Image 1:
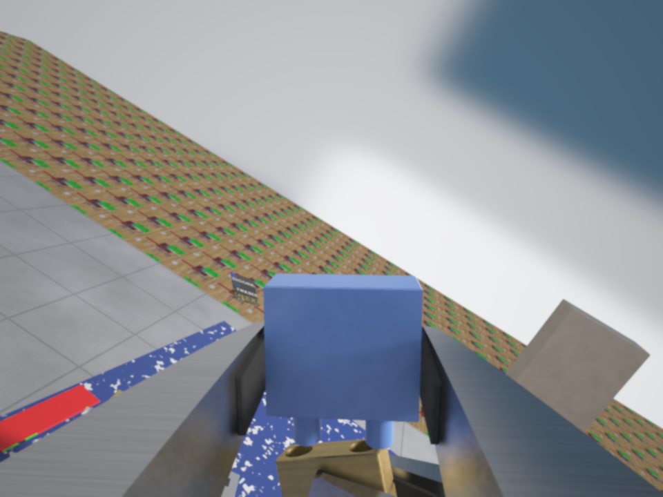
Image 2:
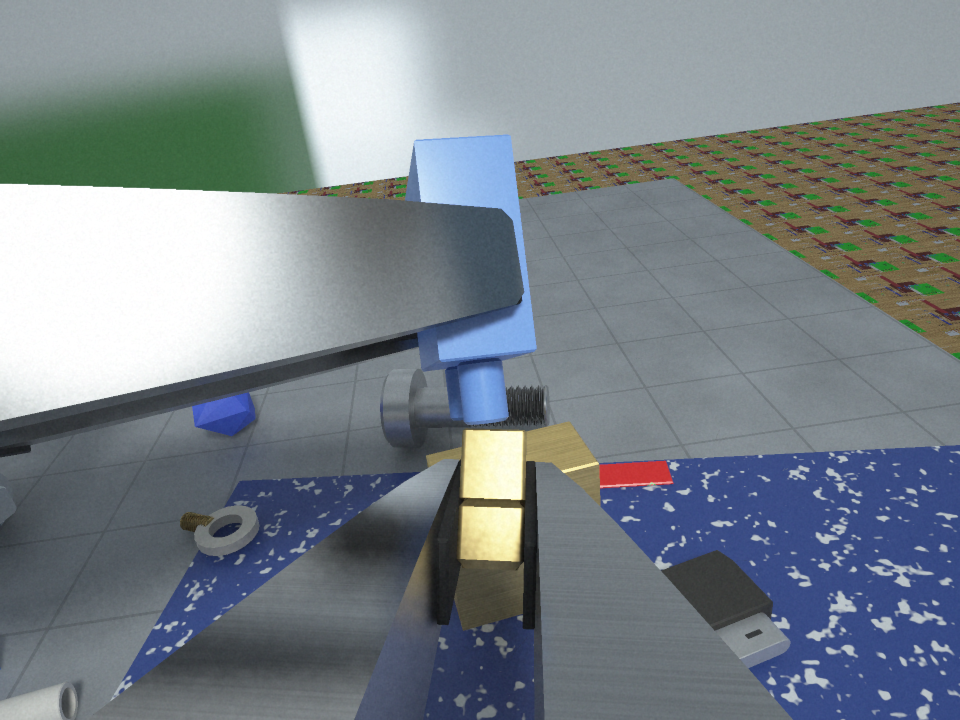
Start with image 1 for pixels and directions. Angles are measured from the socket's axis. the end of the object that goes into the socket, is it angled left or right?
left
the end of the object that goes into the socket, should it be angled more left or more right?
right
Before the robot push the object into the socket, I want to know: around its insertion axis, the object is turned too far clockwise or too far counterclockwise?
Too far counterclockwise
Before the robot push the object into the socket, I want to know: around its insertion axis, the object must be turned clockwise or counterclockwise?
Clockwise
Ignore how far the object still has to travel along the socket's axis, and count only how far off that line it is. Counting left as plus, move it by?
4 mm
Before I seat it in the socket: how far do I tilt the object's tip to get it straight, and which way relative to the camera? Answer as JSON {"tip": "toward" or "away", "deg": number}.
{"tip": "toward", "deg": 13}
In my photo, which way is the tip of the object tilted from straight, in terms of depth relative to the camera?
Away from the camera
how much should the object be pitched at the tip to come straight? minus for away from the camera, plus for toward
+13°
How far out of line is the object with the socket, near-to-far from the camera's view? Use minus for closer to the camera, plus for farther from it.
-6 mm
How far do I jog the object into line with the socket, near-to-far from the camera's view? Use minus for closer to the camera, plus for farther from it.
+6 mm
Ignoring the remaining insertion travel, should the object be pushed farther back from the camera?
Yes.
